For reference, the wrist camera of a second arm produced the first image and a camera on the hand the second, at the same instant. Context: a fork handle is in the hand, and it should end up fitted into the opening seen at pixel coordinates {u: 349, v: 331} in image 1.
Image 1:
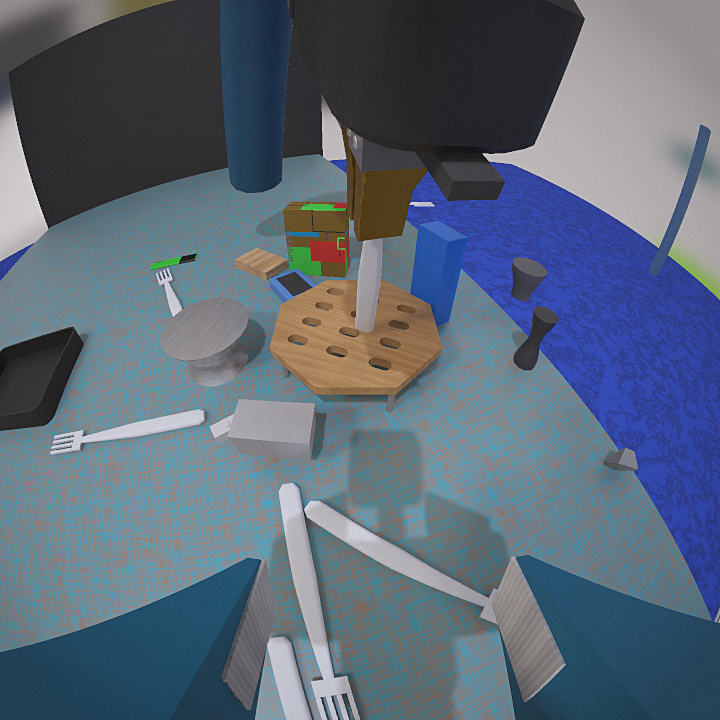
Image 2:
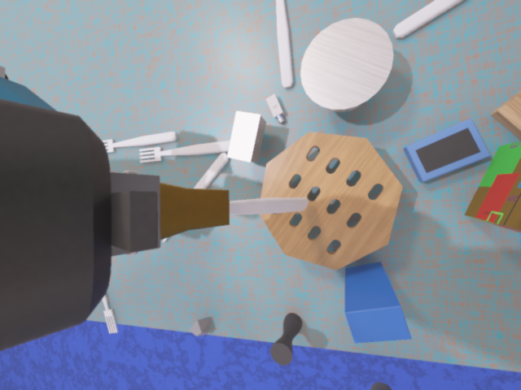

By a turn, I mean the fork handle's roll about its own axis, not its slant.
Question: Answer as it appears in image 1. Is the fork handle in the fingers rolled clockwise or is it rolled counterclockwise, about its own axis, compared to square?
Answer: clockwise
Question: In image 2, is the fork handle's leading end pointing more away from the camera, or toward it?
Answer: away
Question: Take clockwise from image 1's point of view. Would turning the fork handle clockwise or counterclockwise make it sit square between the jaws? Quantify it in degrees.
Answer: counterclockwise, 32°
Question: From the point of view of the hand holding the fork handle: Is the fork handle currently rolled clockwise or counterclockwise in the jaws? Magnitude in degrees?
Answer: clockwise, 32°
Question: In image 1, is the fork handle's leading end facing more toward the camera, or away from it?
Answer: away
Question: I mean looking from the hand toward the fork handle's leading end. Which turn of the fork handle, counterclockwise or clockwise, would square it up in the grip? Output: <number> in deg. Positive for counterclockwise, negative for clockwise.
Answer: 32
